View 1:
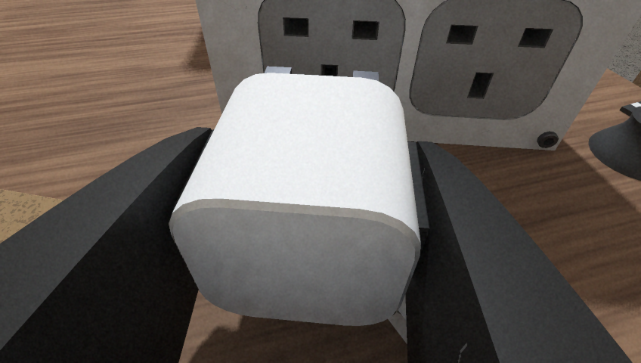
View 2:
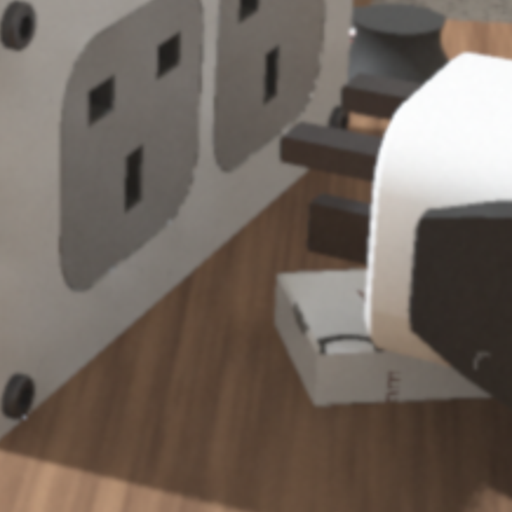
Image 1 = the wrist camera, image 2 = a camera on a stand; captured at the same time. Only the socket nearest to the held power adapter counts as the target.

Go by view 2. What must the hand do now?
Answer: It's lined up and straight, so guide it straight in.

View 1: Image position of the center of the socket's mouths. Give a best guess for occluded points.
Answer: (329, 57)

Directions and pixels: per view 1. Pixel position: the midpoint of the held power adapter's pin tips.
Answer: (321, 106)

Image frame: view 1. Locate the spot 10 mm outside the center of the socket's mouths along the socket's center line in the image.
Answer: (327, 72)

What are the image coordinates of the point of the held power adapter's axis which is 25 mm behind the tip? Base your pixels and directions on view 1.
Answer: (312, 168)

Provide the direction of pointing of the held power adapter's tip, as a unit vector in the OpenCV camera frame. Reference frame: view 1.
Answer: [0.09, -0.71, 0.70]

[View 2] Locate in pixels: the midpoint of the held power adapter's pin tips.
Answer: (314, 175)

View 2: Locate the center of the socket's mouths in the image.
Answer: (134, 134)

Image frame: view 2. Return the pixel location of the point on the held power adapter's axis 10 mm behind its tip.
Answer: (380, 189)

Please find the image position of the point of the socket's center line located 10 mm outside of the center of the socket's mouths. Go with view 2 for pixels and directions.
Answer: (193, 147)

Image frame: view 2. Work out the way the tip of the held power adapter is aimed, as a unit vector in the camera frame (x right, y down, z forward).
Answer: [-0.83, -0.19, 0.52]

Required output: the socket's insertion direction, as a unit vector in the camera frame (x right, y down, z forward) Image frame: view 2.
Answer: [-0.83, -0.20, 0.52]

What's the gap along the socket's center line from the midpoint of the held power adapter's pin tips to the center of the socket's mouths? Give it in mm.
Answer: 29.4 mm

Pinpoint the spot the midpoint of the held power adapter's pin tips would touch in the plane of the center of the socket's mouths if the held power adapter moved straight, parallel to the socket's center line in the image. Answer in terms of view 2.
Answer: (134, 135)

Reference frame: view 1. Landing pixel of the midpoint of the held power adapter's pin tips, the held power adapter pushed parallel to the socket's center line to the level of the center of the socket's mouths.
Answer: (329, 57)
